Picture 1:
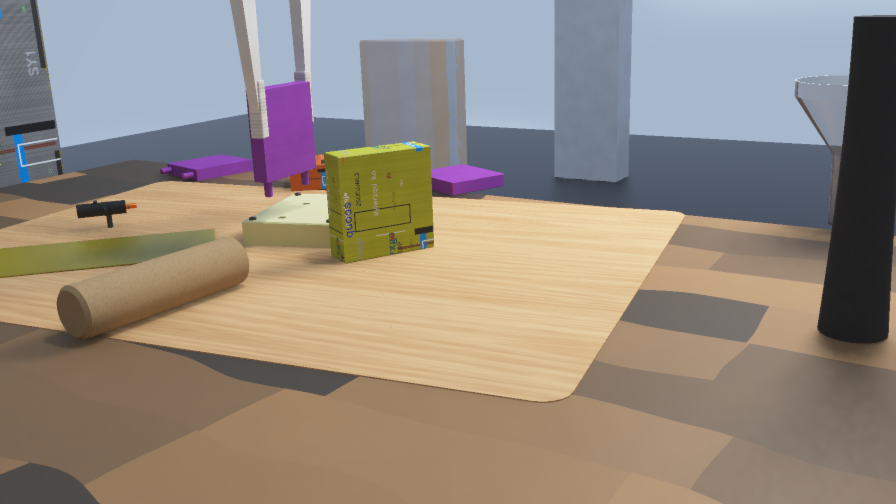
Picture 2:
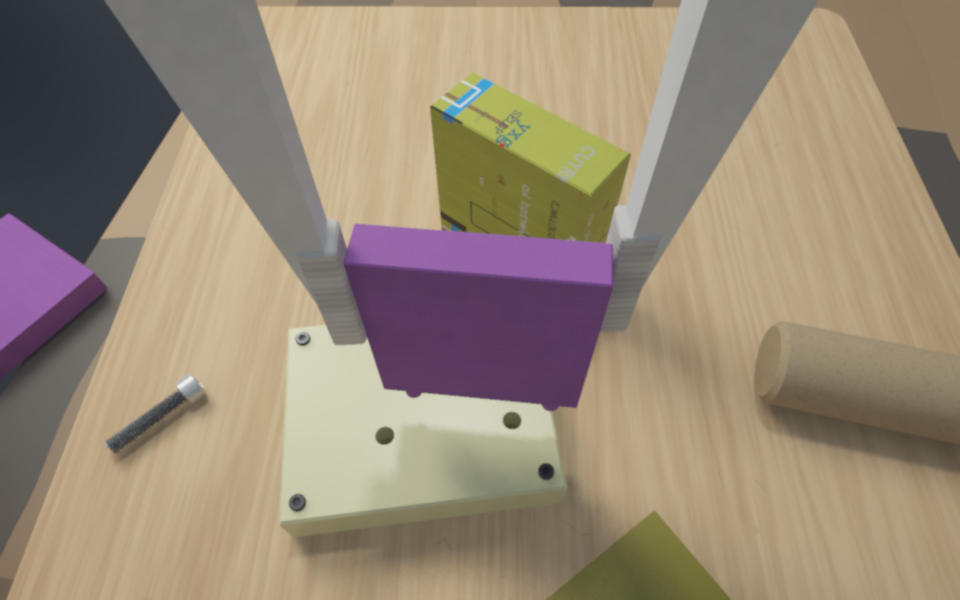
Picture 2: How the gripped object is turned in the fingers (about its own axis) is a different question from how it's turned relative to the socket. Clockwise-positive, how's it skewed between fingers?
+9°
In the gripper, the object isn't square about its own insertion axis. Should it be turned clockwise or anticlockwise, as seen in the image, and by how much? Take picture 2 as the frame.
anticlockwise, 9°
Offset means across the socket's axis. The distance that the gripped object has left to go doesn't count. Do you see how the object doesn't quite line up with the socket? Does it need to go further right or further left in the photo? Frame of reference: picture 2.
It needs to go further left.
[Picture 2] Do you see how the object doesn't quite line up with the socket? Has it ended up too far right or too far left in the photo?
It's ended up too far right.
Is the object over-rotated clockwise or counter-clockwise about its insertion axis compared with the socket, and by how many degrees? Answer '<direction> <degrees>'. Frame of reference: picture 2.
clockwise 13
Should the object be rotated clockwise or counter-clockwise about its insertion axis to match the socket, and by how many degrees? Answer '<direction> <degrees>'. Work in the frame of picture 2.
counter-clockwise 13
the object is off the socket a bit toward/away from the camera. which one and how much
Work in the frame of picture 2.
away, 2.1 mm
